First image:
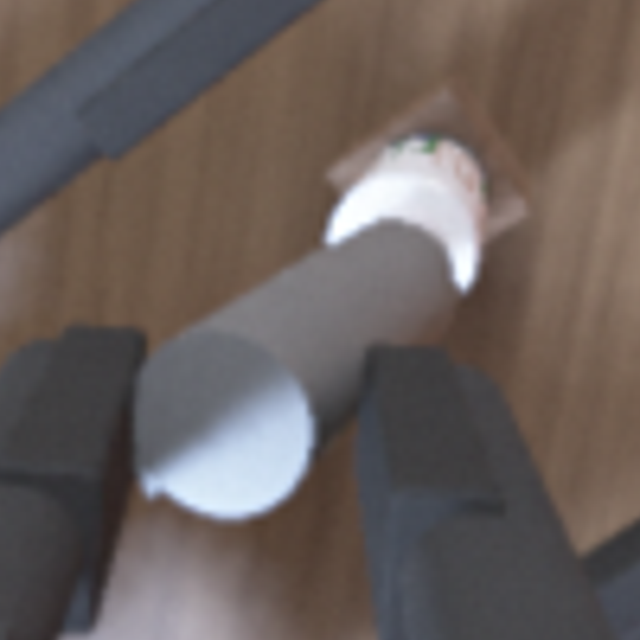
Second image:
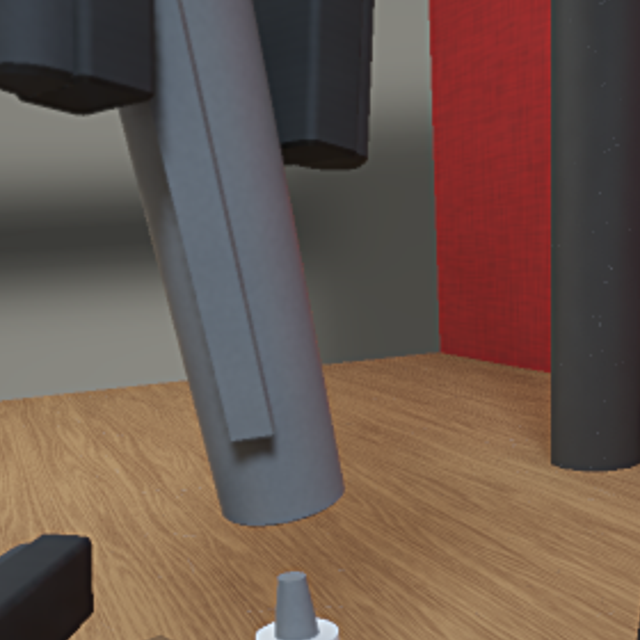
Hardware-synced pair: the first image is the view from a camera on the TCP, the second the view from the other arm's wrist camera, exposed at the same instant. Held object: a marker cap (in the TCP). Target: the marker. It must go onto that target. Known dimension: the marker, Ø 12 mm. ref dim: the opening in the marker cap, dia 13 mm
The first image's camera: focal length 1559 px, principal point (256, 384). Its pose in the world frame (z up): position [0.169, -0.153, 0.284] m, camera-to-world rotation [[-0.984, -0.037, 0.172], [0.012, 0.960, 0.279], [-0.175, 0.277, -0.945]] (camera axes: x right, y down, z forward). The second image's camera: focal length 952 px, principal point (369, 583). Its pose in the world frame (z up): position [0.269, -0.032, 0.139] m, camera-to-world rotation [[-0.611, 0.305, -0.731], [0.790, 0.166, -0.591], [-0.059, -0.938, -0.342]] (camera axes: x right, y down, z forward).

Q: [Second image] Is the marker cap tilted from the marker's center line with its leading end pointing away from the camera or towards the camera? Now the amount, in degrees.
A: 6 deg away
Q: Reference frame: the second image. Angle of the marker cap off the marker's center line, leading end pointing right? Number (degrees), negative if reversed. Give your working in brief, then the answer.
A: Leading end at (283, 500)
50 mm back along its center line: (183, 53)
If it were straight, that would be at (242, 53)
The difference has a component of 56.8 px left
At about 9.56 px/mm, that's 56.8 / 9.56 = 5.9 mm
Its tail end leans asin(5.9 / 50) = 7° that way, so its leading end points right
Answer: 7
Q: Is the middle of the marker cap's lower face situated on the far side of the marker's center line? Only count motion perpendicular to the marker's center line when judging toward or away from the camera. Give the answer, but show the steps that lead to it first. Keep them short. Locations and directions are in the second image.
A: The second image: leading end at (283, 500), marker at (291, 576)
The first image: leading end at (392, 285), marker at (388, 280)
Let g be the gap along the axis, d the offset away from the second image's camera, and s the offset to the right in the second image
s ≈ -0.1 mm
In the second image it looks 9.6 mm out along the axis: 0.94 g + 0.33 d = 9.6
In the first image it looks 0.3 mm out along the axis: 0.23 g - 0.89 d + 0.39 s = 0.3
Solving: g = 9.5 mm, d = 2.1 mm
Answer: Yes
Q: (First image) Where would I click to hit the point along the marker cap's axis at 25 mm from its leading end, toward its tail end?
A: (330, 335)
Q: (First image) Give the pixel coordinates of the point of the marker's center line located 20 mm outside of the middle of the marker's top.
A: (370, 320)
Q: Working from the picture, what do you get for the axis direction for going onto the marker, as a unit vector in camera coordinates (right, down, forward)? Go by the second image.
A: [0.06, 0.94, 0.34]
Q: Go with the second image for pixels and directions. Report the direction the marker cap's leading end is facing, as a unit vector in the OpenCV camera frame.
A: [0.16, 0.88, 0.45]
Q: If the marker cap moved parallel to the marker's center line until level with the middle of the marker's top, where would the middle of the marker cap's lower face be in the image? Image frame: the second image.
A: (290, 571)
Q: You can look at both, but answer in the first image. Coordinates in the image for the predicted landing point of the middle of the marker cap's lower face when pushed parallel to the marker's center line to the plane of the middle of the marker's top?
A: (400, 268)
